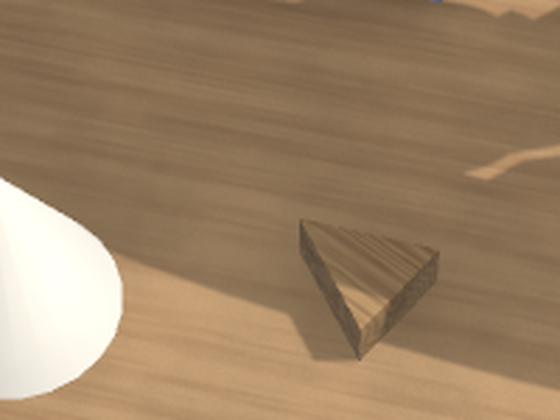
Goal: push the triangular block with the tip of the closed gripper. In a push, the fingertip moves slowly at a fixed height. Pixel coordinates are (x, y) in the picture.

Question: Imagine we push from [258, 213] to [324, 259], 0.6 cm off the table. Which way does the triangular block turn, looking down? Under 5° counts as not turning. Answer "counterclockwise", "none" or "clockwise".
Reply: none

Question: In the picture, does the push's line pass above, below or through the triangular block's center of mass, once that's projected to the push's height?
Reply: Through it

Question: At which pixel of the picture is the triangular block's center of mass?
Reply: [365, 281]

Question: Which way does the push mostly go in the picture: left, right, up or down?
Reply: right
